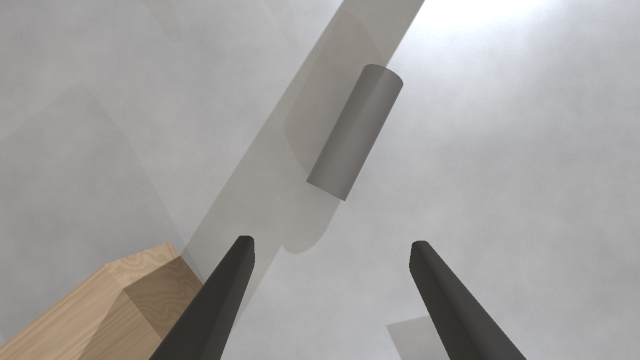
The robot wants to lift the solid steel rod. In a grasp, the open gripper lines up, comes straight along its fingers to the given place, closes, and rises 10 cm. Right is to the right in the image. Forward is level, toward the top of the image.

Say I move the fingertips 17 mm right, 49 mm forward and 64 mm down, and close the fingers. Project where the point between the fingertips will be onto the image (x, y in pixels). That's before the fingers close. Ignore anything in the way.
(355, 151)

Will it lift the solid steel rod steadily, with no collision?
Yes
